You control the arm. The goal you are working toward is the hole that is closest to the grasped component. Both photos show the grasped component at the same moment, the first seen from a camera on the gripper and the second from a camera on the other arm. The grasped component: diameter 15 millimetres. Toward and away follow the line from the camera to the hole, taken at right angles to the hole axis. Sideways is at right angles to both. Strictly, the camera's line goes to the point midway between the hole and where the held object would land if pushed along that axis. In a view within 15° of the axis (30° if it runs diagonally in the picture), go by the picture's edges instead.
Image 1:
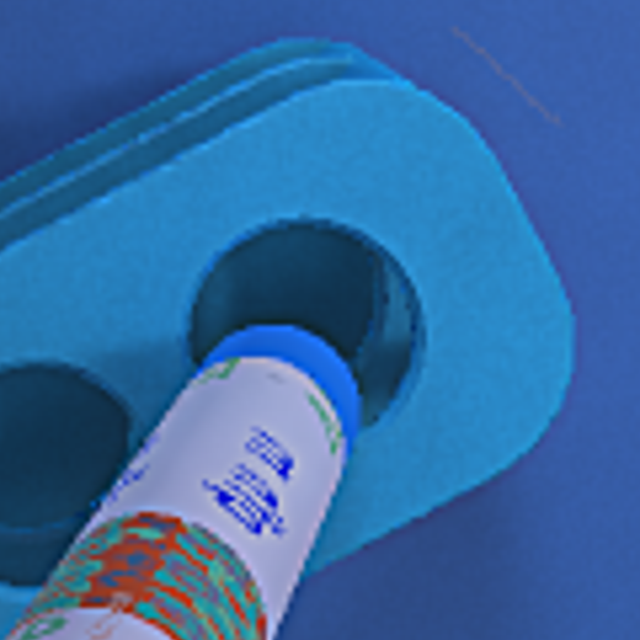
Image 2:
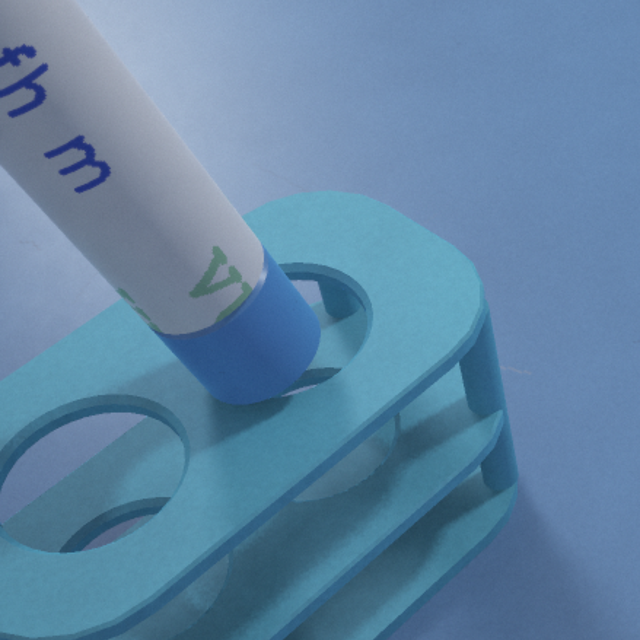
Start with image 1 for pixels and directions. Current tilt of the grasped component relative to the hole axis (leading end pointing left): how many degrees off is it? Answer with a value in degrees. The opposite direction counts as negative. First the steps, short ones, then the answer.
Leading end at (277, 404)
50 mm back along its center line: (190, 560)
If it were straight, that would be at (369, 563)
The difference has a component of 175.3 px left
At about 13.78 px/mm, that's 175.3 / 13.78 = 12.7 mm
Its rear end leans asin(12.7 / 50) = 15° that way, so its leading end points right
Answer: -15
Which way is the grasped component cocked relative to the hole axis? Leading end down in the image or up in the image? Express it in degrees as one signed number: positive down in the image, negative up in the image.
0
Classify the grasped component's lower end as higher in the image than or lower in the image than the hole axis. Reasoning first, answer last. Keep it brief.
Leading end at (277, 404), hole at (302, 339)
Gap along the axis ≈ 1.8 mm
Pushed straight in, it lands at (275, 400)
Its miss has a component of 60.4 px down in the image
Scale that way ≈ 10.98 px/mm
Offset = 60.4 / 10.98 = 5.5 mm
Answer: lower
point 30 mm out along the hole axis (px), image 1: (355, 417)
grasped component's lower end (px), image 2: (265, 355)
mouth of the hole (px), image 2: (279, 327)
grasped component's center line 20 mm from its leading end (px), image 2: (176, 249)
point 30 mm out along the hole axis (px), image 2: (217, 136)
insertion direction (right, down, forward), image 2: [0.03, 0.69, 0.72]
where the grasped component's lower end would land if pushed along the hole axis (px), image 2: (268, 365)
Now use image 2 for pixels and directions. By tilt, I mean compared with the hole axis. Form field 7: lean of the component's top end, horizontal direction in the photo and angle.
Left, 15°
